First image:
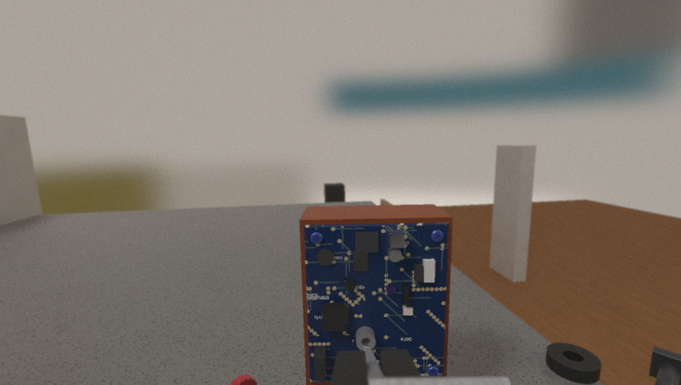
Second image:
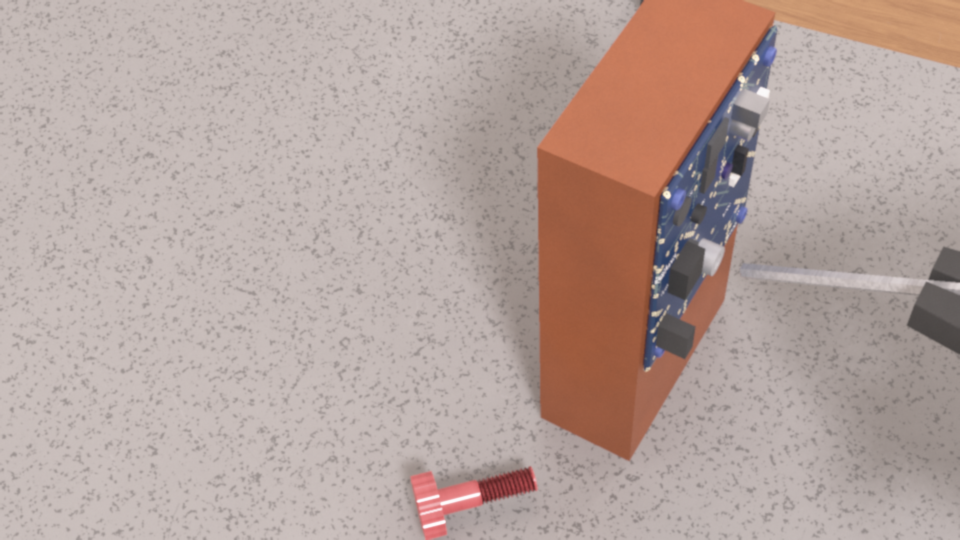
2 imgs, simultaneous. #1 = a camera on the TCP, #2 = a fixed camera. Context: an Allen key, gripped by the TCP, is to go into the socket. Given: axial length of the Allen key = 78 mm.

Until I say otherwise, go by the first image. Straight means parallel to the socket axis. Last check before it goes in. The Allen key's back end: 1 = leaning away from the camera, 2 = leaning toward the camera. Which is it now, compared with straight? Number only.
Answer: 2
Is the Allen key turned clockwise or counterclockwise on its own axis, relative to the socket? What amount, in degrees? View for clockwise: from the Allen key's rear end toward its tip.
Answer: Can't tell exactly from this view: probably between 9 degrees clockwise and 19 degrees counterclockwise. I'd look again from closer, or from another side.
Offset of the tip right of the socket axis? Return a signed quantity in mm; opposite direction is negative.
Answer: +0.1
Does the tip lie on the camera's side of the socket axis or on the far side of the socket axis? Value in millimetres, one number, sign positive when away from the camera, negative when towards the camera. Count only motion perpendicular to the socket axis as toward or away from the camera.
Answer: -0.7
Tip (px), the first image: (367, 351)
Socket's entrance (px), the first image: (365, 342)
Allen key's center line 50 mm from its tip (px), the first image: (373, 369)
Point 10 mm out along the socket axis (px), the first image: (367, 356)
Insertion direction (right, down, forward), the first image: [-0.01, -0.17, 0.99]
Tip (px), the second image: (743, 270)
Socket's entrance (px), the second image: (717, 261)
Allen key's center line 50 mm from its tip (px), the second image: (917, 287)
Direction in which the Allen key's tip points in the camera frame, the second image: [-0.72, -0.08, 0.69]
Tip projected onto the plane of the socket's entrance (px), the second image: (718, 259)
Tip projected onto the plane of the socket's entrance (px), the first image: (366, 341)
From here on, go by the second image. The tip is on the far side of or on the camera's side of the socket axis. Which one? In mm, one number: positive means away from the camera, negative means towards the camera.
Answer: -0.6
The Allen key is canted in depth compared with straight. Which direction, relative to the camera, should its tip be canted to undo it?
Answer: Toward the camera
